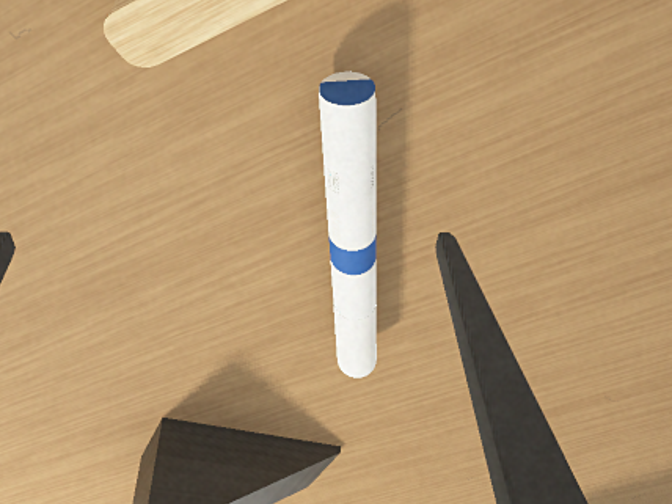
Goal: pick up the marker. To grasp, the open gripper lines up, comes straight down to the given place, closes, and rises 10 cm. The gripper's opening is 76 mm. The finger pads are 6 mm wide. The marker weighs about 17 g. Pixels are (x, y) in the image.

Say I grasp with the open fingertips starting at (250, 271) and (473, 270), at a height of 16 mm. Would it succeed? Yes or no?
No
